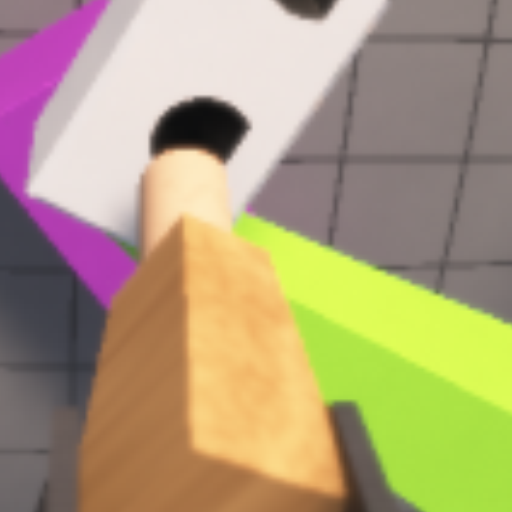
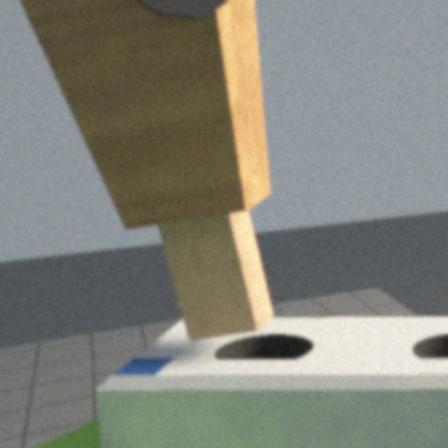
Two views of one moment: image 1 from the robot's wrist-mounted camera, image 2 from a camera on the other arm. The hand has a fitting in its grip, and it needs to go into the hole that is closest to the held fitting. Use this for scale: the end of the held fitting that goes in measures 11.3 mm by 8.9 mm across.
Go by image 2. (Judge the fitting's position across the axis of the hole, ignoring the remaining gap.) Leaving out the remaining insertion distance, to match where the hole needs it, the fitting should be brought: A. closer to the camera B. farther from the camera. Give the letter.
A
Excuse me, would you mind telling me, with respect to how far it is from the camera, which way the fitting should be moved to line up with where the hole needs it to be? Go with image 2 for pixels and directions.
Nearer the camera
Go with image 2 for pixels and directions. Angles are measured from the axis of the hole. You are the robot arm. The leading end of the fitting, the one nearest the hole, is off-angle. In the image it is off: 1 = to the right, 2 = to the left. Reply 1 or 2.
1
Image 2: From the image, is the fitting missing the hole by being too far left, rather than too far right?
Yes
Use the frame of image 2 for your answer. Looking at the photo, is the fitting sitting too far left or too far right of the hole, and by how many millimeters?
Too far left, 4 mm
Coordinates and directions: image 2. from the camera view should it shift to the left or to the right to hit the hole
to the right
